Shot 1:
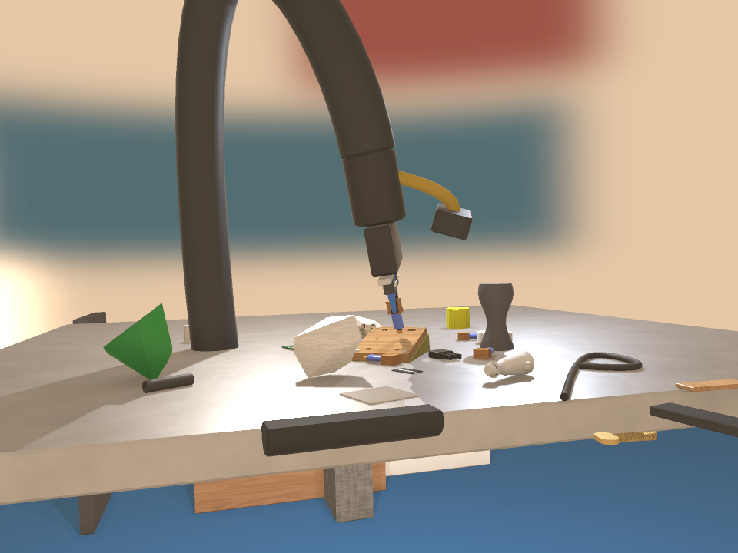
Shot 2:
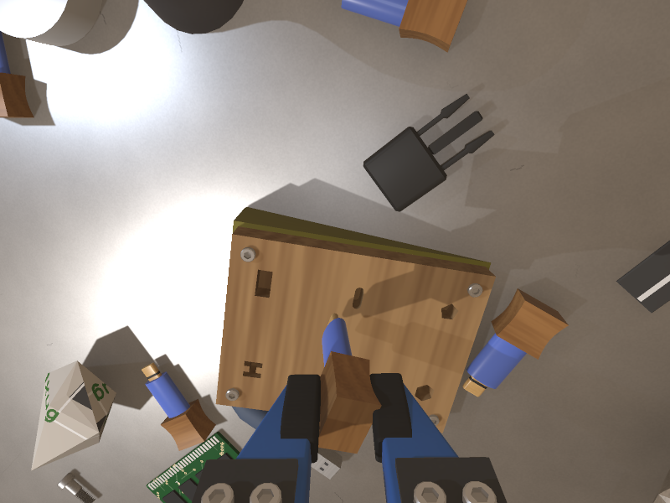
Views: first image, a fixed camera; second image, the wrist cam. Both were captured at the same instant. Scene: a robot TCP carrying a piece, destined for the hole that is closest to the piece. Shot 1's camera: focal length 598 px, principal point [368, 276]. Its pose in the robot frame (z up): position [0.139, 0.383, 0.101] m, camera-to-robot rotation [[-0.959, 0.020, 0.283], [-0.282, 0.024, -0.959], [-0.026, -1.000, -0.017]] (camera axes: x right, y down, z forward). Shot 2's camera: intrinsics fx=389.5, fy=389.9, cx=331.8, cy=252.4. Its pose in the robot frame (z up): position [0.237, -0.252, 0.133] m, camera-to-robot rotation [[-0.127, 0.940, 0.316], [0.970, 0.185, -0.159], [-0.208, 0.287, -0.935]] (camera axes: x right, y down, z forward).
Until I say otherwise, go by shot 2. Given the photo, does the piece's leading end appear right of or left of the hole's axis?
left
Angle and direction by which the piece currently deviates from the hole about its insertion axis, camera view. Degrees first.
8.6° clockwise
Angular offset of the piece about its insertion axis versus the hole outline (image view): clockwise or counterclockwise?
clockwise
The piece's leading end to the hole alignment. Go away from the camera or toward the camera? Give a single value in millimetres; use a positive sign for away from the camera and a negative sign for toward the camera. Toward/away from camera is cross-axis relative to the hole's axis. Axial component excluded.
-4.9
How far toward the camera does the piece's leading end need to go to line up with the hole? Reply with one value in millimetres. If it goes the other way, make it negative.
4.9
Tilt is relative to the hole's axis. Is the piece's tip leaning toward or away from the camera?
It's leaning toward the camera.
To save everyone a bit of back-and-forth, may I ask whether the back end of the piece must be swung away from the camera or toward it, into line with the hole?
Toward
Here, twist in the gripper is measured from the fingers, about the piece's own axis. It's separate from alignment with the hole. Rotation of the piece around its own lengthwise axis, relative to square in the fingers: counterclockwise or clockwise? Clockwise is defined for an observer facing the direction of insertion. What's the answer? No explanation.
clockwise
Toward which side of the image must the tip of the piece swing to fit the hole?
Right
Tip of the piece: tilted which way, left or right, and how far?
3.1° to the left
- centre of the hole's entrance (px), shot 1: [404, 339]
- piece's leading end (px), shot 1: [400, 333]
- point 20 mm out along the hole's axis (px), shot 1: [403, 322]
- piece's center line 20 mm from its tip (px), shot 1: [396, 316]
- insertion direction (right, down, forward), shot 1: [0.10, 0.97, 0.23]
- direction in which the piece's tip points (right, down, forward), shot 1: [0.20, 0.94, 0.28]
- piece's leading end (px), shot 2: [332, 322]
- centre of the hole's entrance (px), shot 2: [358, 298]
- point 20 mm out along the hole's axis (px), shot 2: [364, 330]
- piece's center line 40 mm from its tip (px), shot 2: [347, 426]
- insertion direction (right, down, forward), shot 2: [-0.02, -0.33, 0.94]
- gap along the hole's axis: 4.7 mm
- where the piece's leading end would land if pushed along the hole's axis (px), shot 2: [331, 314]
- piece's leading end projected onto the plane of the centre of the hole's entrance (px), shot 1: [400, 337]
